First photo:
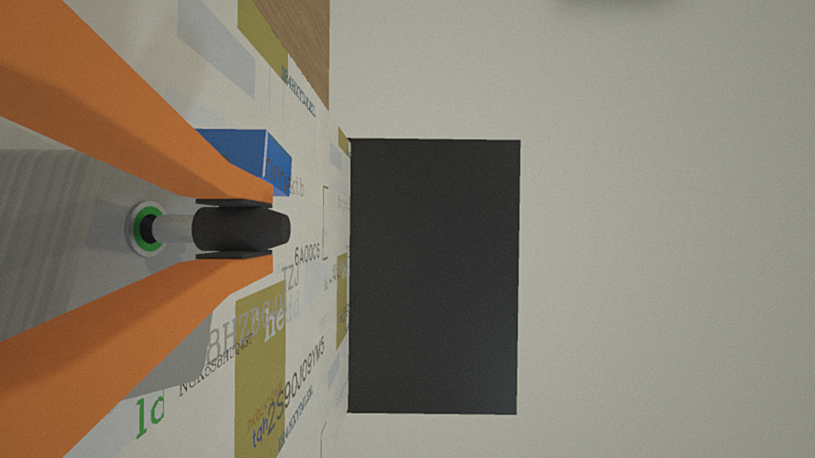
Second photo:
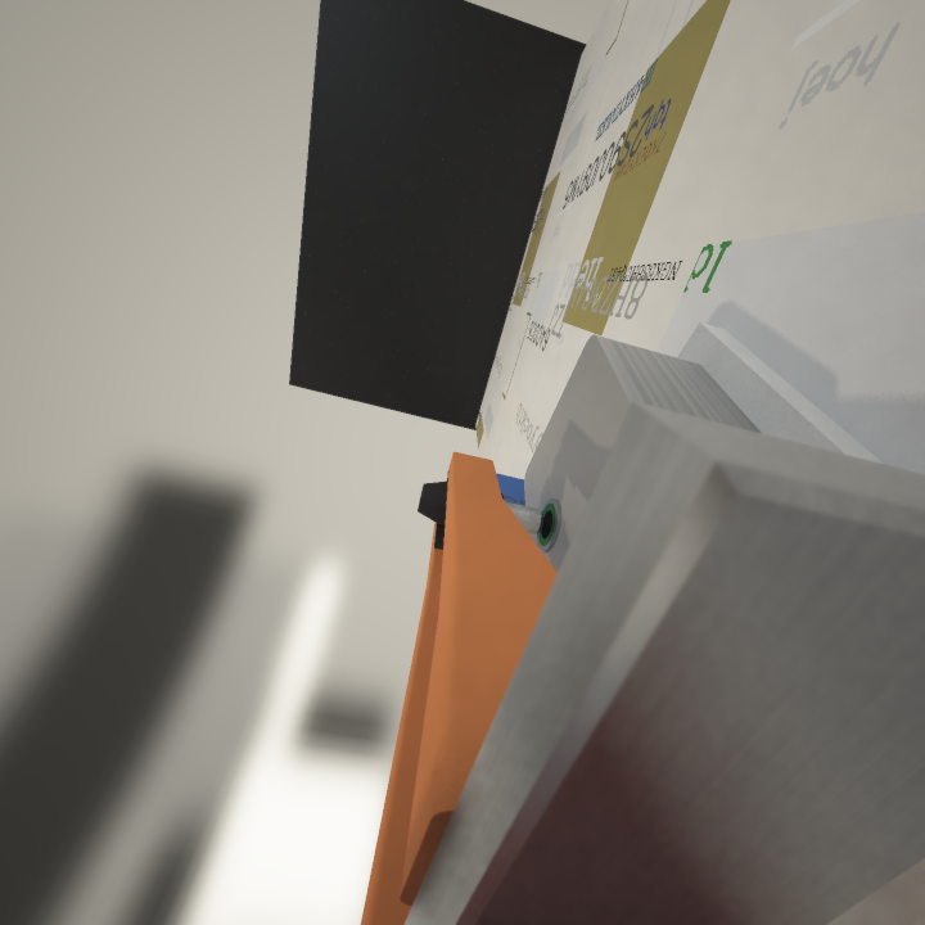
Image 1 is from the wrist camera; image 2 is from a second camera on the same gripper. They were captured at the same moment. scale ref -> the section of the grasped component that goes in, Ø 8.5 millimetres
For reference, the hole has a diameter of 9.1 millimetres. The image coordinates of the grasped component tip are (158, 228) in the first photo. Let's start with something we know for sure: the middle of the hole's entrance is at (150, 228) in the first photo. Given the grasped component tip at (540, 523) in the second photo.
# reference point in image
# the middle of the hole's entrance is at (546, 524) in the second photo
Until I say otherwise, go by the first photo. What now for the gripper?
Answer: It's lined up and straight, so guide it straight in.
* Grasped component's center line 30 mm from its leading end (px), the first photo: (258, 228)
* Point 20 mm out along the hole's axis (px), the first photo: (217, 229)
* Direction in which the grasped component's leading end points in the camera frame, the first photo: [-1.00, 0.00, 0.00]
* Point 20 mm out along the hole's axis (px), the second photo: (485, 510)
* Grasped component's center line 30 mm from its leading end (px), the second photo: (447, 503)
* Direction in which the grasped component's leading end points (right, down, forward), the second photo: [0.97, 0.22, 0.10]
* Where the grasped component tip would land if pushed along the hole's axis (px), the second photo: (547, 524)
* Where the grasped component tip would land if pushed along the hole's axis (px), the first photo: (150, 228)
